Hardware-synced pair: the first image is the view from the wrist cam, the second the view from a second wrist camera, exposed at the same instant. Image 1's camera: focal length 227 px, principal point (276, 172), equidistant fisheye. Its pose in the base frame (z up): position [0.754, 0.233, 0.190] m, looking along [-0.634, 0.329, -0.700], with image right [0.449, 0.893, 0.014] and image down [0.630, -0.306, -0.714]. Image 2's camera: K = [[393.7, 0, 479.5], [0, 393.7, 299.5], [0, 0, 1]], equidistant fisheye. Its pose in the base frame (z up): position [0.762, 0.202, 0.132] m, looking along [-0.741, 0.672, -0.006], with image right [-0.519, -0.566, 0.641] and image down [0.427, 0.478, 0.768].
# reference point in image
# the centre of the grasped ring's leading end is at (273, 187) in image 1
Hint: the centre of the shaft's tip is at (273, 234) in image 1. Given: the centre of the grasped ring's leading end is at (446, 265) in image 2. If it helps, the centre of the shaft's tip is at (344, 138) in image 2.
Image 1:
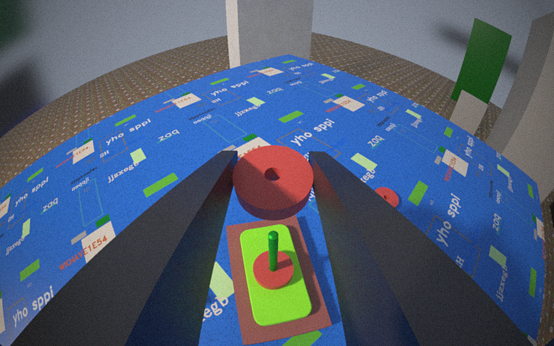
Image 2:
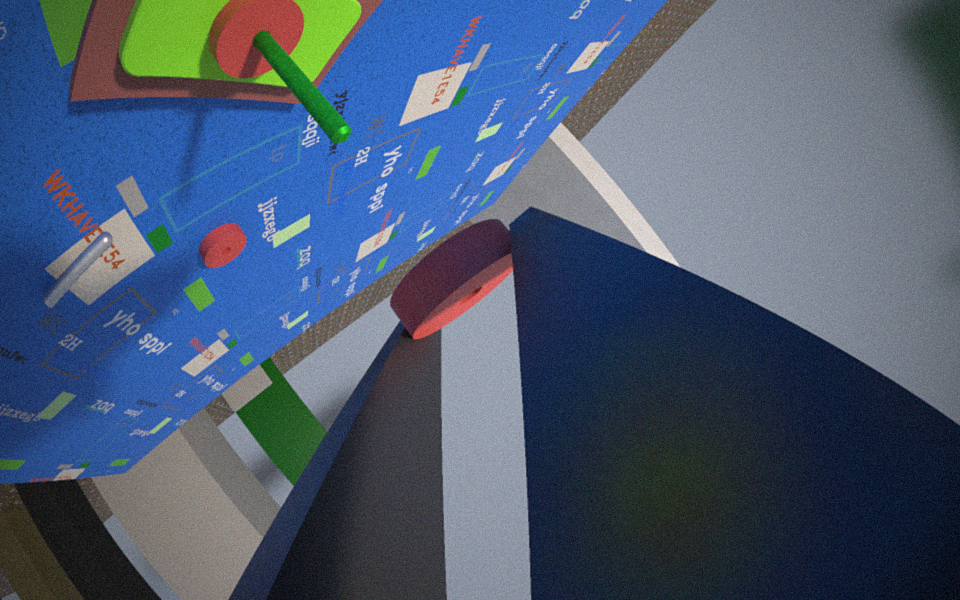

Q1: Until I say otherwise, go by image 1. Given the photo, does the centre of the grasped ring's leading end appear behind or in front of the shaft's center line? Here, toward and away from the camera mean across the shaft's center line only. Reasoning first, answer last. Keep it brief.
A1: Image 1: leading end at (273, 187), shaft at (273, 234)
Image 2: leading end at (446, 265), shaft at (344, 138)
Let g be the gap along the axis, d the offset away from image 1's camera, and s the offset to the right in image 1
s ≈ -0.1 mm
In image 1 it looks 19.2 mm out along the axis: 0.5 g + 0.86 d = 19.2
In image 2 it looks 35.4 mm out along the axis: 0.86 g + 0.5 d + 0.14 s = 35.4
Solving: g = 42.6 mm, d = -2.4 mm
Final answer: in front
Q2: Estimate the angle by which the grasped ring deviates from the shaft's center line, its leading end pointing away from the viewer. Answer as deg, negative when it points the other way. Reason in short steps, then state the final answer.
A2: If it were straight, the grasped ring would be seen about 42° from end-on
It's seen about 34° from end-on
Its rear end leans 42 - 34 = 8° toward the viewer, so its leading end points away from the viewer
Final answer: 8
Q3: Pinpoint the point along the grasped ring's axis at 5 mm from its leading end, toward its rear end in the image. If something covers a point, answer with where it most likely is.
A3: (273, 179)
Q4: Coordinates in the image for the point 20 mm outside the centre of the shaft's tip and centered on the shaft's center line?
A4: (273, 213)
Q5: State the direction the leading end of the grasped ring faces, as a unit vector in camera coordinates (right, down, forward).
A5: [-0.01, 0.62, 0.79]
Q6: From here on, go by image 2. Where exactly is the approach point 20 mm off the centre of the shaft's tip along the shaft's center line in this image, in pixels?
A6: (389, 192)
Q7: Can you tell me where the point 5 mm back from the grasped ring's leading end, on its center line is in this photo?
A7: (460, 282)
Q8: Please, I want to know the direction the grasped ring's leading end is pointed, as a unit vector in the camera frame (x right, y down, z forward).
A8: [-0.61, -0.78, 0.14]
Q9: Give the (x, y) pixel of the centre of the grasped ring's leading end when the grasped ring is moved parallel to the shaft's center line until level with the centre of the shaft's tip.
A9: (338, 135)
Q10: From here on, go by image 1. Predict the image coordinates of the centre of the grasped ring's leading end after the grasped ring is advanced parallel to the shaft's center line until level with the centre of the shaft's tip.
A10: (273, 238)
